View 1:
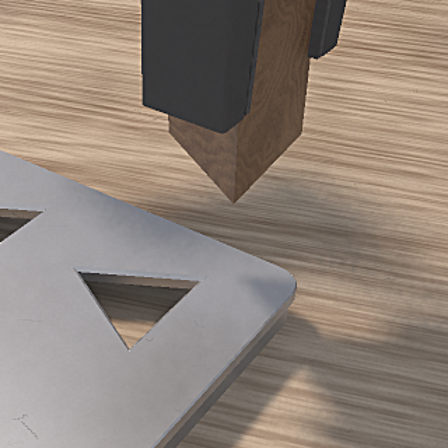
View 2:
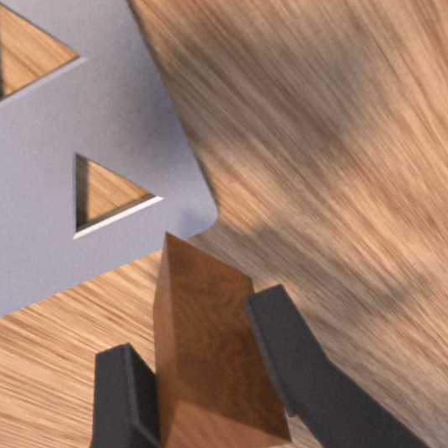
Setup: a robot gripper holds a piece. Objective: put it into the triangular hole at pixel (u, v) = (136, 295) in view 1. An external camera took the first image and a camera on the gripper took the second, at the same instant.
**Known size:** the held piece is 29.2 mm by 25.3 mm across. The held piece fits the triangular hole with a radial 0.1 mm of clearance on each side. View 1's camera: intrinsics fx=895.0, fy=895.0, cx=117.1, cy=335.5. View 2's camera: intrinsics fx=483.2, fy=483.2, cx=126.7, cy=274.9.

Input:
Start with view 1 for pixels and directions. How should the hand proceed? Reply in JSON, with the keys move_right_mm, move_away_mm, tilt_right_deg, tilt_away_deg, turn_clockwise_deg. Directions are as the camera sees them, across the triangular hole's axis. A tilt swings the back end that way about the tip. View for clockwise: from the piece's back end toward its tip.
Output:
{"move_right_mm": -19.1, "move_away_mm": -9.4, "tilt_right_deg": 4, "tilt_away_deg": 4, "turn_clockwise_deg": 0}
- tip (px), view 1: (234, 155)
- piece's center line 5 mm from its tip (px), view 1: (235, 135)
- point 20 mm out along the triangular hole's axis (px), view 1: (139, 224)
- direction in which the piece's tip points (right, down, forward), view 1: [0.05, 0.69, 0.72]
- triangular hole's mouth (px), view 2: (103, 198)
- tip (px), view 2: (189, 274)
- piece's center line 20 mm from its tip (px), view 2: (197, 333)
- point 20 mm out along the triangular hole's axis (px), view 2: (107, 238)
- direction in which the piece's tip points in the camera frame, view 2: [0.00, -0.71, 0.70]
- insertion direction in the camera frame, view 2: [-0.09, -0.69, 0.72]
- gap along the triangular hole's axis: 33.3 mm
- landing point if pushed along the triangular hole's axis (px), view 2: (170, 202)
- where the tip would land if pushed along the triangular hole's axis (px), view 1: (219, 277)
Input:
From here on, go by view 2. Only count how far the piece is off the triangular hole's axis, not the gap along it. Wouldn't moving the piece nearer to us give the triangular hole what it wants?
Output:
Yes
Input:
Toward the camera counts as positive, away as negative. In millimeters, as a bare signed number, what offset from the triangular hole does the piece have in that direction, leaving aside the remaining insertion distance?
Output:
-6.5
